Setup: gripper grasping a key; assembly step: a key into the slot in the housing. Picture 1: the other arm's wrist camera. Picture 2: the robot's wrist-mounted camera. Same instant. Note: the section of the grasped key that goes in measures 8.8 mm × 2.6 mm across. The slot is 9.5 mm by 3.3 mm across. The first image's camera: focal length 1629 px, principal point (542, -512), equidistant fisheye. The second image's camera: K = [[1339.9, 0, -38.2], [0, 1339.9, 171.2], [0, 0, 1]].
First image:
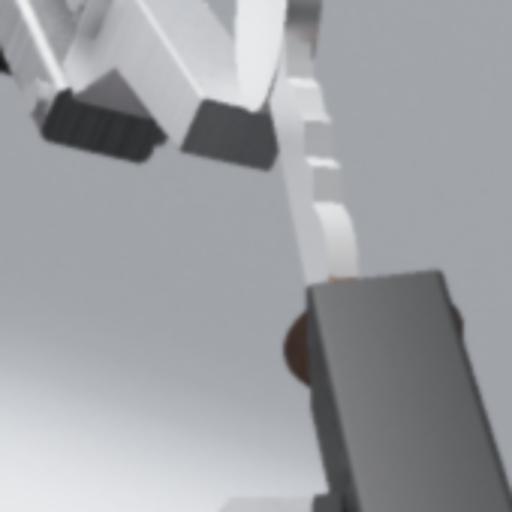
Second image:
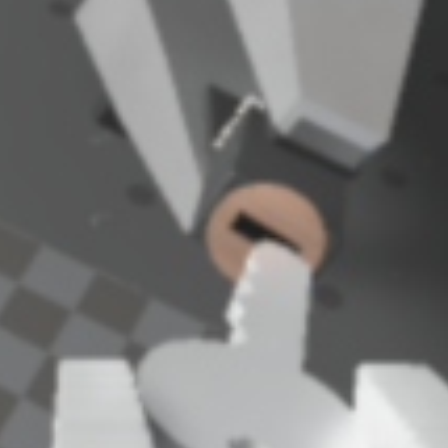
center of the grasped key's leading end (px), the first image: (339, 287)
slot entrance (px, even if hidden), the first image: (374, 342)
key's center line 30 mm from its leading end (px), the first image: (291, 67)
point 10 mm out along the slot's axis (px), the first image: (353, 257)
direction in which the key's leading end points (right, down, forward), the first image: [0.26, 0.33, -0.91]
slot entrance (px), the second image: (265, 237)
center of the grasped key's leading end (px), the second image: (273, 253)
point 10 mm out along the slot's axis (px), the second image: (259, 270)
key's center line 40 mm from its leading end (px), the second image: (248, 421)
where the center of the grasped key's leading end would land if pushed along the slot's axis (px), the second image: (276, 231)
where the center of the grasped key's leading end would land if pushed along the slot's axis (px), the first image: (354, 349)
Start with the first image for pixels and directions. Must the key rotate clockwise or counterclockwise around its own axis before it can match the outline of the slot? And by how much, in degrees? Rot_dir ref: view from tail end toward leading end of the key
clockwise, 13 deg
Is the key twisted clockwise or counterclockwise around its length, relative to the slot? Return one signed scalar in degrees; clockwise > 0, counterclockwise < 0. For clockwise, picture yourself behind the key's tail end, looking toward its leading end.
-13
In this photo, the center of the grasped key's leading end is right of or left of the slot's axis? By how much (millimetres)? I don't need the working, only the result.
left, 1.7 mm
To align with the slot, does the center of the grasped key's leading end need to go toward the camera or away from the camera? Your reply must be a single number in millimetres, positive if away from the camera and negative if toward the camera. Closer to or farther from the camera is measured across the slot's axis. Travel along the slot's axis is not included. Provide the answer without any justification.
-0.4
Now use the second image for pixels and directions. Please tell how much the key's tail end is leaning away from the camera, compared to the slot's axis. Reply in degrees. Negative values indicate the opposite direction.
0
